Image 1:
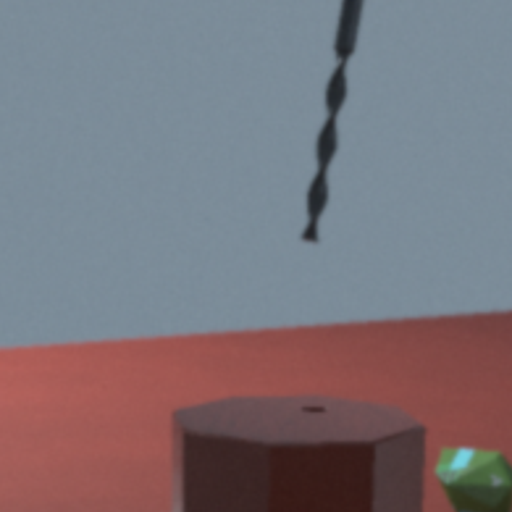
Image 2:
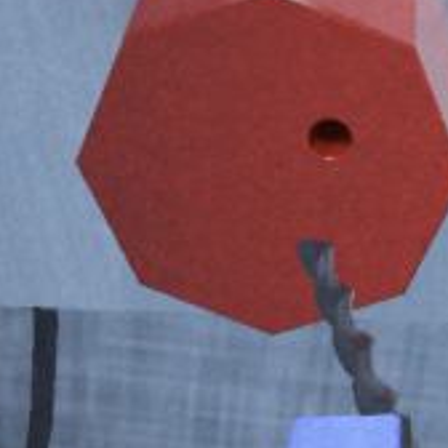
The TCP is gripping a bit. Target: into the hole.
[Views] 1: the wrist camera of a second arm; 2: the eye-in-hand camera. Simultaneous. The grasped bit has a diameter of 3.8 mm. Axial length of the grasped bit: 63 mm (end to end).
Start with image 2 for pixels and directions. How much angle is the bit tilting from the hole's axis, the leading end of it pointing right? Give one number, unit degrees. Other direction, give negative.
-13
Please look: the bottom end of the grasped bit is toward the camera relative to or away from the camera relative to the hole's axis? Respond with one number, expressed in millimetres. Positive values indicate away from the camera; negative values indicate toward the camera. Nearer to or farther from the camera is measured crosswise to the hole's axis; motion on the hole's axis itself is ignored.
-3
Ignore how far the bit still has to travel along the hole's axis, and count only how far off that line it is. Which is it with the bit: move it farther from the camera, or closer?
Move it farther from the camera, 3 mm.
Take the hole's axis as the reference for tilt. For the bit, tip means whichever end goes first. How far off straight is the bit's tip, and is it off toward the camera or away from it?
4°, away from the camera
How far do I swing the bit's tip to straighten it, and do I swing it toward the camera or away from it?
4°, toward the camera
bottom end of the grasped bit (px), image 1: [309, 241]
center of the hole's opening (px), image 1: [314, 409]
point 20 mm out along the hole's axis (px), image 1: [317, 299]
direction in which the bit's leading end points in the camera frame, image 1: [-0.18, 0.98, -0.01]
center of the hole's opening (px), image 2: [330, 139]
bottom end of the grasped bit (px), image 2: [315, 246]
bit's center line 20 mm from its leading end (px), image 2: [354, 343]
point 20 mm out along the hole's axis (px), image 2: [321, 221]
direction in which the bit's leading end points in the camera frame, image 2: [-0.25, -0.50, 0.83]
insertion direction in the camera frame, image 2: [-0.02, -0.56, 0.83]
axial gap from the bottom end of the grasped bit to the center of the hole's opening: 30 mm
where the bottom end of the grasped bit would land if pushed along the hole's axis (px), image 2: [328, 117]
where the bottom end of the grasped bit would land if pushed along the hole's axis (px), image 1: [305, 406]
